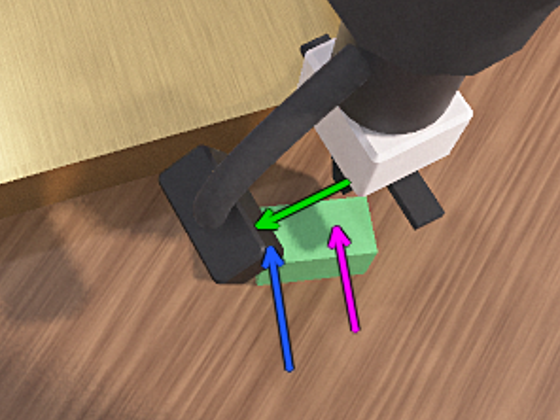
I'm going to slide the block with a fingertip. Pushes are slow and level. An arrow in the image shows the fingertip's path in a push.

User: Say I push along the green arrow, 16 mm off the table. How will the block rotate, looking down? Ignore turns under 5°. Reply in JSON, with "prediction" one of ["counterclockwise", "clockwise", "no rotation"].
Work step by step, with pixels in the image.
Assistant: The push goes from (346, 182) to (259, 225).
In the image, it goes mostly left.
The center of mass is at (310, 241).
The push's line passes above the center of mass.
Pushing left, above the center of mass, turns it counterclockwise.
Answer: {"prediction": "counterclockwise"}
